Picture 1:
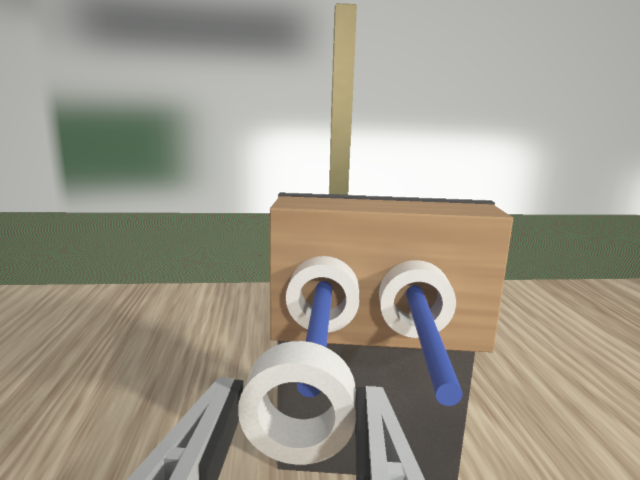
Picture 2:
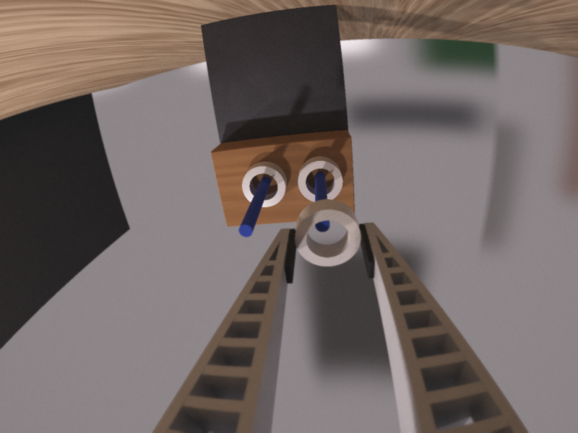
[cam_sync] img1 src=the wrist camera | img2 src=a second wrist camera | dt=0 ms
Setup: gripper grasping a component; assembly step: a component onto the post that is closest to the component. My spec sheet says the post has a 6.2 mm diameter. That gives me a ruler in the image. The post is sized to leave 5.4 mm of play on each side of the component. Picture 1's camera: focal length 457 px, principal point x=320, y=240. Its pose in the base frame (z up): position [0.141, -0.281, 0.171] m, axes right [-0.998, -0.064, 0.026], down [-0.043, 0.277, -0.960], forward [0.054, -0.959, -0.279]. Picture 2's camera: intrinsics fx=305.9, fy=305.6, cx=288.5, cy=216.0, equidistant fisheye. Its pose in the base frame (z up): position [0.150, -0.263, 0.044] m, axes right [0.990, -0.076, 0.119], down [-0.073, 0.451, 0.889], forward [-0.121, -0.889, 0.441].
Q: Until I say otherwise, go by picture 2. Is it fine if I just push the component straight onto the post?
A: Yes. It's lined up and straight, so slide it straight on.
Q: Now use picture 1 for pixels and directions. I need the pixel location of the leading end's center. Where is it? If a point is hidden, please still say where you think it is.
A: x=301, y=389
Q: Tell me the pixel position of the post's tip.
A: x=309, y=386
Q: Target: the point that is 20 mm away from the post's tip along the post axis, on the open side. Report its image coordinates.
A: x=301, y=444
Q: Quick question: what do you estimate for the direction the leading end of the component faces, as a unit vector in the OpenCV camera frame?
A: [0.06, -0.28, 0.96]
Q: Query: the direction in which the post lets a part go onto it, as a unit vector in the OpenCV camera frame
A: [0.06, -0.28, 0.96]
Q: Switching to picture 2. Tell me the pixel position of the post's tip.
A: x=322, y=225
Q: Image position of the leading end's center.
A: x=327, y=227
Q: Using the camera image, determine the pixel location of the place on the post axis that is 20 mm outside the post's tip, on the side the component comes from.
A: x=323, y=251
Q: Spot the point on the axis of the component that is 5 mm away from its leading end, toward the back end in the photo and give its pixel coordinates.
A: x=327, y=233
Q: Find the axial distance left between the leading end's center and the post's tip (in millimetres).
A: 2 mm
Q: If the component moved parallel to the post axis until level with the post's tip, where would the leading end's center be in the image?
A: x=327, y=225
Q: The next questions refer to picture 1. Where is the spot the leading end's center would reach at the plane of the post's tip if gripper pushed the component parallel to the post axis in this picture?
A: x=301, y=385
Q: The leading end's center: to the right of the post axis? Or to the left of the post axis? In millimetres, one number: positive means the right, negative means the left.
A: -2
